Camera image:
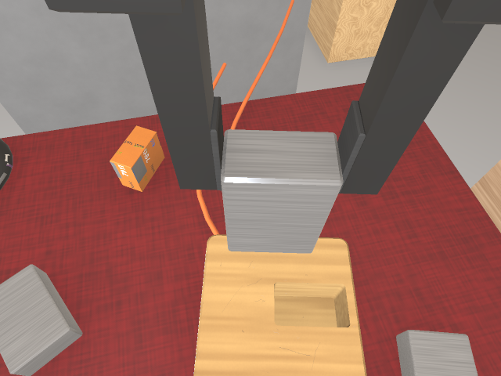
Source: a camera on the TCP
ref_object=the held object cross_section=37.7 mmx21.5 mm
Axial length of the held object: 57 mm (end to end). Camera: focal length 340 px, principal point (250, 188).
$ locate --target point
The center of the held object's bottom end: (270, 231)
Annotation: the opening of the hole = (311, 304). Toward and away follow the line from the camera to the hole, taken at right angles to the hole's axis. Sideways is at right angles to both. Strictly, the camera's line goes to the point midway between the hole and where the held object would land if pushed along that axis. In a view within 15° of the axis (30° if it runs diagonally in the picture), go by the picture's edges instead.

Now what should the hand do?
Move the held object 30.0 mm to the right and 13.1 mm toward the viewer. Then push it straight in.
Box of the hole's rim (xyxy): [273, 281, 350, 327]
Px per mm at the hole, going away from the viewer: 1.9
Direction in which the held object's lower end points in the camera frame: [-0.02, 0.54, 0.84]
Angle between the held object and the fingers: 0.0 deg
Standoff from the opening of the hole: 37.3 mm
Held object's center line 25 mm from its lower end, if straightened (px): (274, 204)
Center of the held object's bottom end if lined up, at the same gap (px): (325, 282)
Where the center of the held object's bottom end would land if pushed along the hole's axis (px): (265, 260)
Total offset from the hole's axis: 32.7 mm
